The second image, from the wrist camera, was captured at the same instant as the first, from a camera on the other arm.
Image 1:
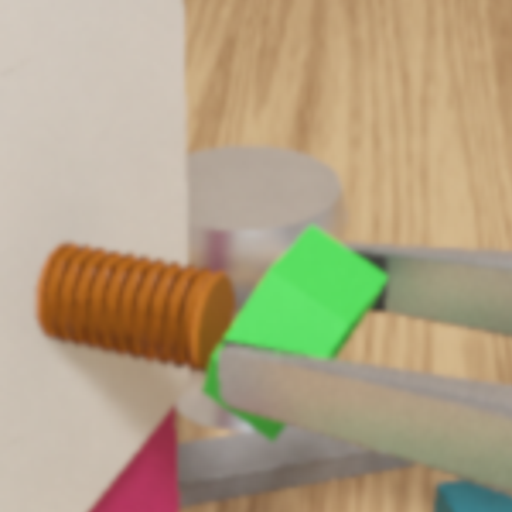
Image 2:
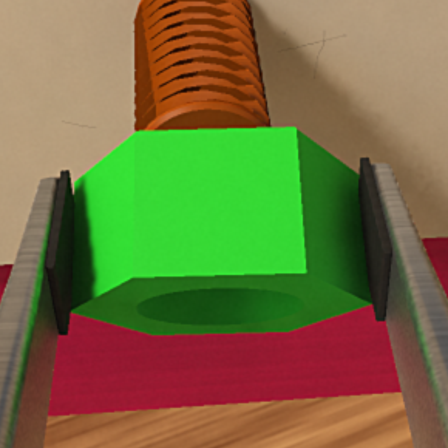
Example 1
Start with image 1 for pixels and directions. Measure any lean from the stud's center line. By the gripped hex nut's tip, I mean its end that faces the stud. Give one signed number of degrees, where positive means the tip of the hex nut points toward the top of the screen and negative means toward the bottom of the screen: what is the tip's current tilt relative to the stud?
23.0

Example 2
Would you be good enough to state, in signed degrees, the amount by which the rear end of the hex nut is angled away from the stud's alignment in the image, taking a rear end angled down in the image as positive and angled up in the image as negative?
+23.0°

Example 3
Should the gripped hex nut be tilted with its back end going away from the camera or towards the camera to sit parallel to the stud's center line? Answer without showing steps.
Towards

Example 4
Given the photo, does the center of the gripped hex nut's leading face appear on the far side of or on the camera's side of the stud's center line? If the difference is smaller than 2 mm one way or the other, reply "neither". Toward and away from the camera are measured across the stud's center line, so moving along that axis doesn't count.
neither

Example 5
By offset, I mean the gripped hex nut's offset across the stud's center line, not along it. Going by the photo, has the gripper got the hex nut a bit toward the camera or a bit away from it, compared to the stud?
A bit toward the camera, 1.2 mm.
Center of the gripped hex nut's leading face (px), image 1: (255, 309)
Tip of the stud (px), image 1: (216, 323)
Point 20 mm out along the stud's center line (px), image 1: (315, 343)
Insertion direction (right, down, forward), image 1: [-0.90, -0.25, 0.37]
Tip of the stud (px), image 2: (205, 159)
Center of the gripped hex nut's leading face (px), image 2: (216, 176)
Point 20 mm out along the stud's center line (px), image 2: (215, 272)
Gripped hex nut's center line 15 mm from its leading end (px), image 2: (219, 291)
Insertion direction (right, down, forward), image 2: [-0.06, -0.61, 0.79]
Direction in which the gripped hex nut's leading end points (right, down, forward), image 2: [-0.02, -0.89, 0.45]
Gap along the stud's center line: 7.4 mm
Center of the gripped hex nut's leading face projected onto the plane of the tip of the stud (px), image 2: (212, 137)
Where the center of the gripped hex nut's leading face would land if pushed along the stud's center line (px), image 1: (218, 302)
